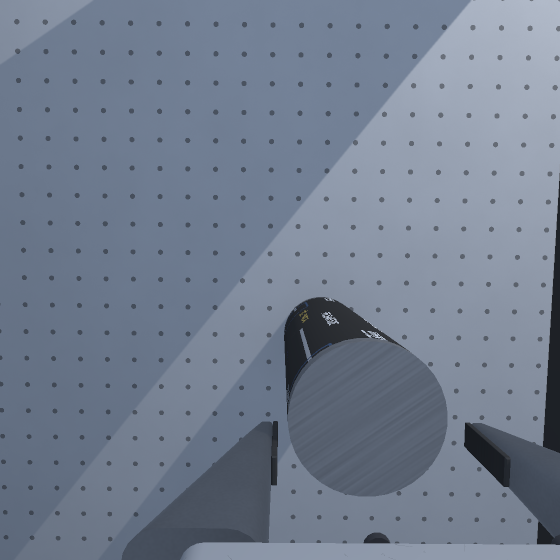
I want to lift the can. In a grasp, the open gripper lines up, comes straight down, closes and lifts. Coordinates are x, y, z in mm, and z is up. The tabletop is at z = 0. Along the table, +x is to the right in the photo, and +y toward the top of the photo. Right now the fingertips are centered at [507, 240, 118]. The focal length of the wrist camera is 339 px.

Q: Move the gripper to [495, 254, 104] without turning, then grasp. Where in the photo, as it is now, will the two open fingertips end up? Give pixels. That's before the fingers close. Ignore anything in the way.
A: [250, 383] and [419, 384]

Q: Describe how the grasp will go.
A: It's held firmly, and lifts cleanly.

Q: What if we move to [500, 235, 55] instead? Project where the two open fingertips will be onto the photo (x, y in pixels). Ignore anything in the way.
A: [266, 385] and [391, 386]

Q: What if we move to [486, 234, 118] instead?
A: [223, 448] and [408, 450]

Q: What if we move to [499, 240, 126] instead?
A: [256, 444] and [454, 445]

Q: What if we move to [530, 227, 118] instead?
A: [337, 467] and [522, 468]
